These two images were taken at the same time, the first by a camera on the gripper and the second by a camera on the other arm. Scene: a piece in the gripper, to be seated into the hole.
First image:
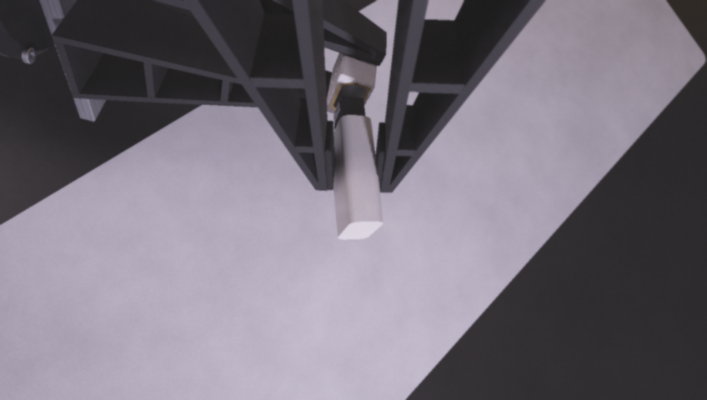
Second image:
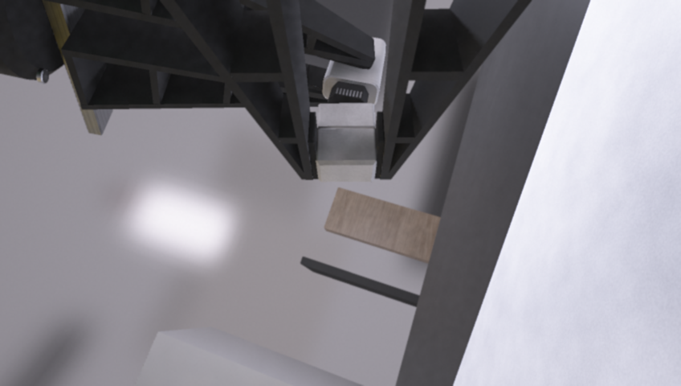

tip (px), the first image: [347, 108]
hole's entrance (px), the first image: [348, 99]
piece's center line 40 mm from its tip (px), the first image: [358, 218]
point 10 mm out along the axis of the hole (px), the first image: [345, 120]
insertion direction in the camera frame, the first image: [0.10, -0.84, 0.53]
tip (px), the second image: [346, 105]
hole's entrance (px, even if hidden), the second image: [346, 114]
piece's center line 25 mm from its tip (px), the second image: [355, 69]
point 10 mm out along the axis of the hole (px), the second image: [346, 93]
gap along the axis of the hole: 4.1 mm
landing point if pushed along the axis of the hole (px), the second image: [346, 114]
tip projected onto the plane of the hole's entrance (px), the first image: [348, 100]
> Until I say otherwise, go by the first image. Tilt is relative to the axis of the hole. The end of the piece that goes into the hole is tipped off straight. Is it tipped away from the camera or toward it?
toward
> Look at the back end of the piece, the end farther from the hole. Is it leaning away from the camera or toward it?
Away
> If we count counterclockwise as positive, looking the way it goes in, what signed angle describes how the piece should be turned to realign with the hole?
-5°
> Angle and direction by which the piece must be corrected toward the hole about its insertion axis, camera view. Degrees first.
5° clockwise
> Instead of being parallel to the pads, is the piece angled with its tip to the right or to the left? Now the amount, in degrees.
left, 7 degrees
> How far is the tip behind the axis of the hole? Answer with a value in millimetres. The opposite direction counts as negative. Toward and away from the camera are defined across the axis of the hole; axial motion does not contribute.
0.2
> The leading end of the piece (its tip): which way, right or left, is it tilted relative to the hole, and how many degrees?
Left, 12°
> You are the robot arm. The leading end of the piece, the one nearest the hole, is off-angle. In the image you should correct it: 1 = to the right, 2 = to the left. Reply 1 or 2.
1
